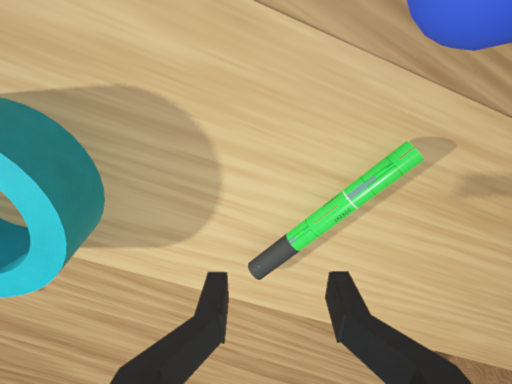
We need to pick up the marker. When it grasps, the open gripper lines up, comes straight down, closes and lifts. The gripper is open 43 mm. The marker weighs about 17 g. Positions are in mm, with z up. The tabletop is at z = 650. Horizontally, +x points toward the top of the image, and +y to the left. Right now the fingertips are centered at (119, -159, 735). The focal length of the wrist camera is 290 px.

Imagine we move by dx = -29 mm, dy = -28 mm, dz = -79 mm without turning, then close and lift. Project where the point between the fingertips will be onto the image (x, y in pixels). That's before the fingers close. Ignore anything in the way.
(306, 231)

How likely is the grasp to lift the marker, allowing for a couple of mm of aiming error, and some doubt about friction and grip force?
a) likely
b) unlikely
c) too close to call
a

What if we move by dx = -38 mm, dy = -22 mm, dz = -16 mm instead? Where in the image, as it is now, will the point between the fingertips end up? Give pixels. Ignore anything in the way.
(313, 312)

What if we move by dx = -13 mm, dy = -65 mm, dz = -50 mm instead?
(377, 238)

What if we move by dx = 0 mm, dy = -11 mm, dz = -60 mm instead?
(287, 211)
